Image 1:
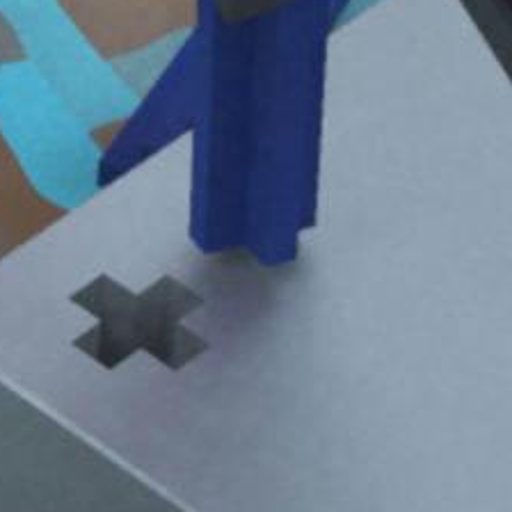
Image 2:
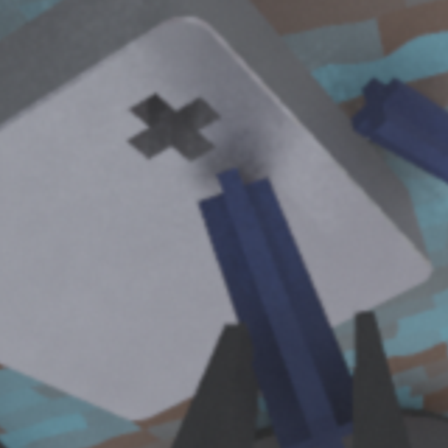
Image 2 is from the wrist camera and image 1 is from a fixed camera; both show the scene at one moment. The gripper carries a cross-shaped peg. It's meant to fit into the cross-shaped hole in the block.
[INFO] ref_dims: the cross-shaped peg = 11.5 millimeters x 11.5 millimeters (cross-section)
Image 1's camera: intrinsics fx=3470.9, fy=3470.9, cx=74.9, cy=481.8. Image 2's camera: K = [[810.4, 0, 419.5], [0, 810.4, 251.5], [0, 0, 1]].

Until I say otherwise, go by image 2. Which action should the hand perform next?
Swing the cross-shaped peg's back end 10° left, pivoting on its tip. Turn it 23° counterclockwise, as seen from its back end. Move the cross-shaped peg 8 mm left and 13 mm closer to the camera. Then slide it straight in.
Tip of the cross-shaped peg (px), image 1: (252, 231)
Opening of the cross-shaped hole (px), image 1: (139, 321)
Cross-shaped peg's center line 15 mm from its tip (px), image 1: (259, 91)
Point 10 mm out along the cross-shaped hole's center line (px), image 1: (147, 239)
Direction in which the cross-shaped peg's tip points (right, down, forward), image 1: [-0.01, 0.79, 0.61]
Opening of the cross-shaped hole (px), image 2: (173, 129)
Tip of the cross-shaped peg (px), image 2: (235, 195)
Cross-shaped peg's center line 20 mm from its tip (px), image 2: (272, 293)
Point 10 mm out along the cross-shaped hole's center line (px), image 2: (177, 179)
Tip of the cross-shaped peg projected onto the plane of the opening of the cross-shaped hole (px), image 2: (234, 186)
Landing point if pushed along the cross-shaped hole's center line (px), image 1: (250, 247)
